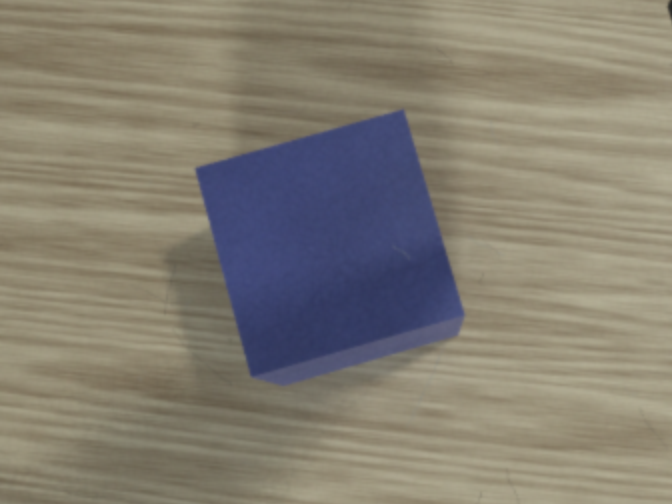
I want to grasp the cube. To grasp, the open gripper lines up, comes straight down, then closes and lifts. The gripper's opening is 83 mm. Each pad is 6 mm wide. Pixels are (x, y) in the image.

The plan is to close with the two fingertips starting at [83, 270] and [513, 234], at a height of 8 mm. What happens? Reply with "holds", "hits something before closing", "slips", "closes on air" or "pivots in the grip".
holds
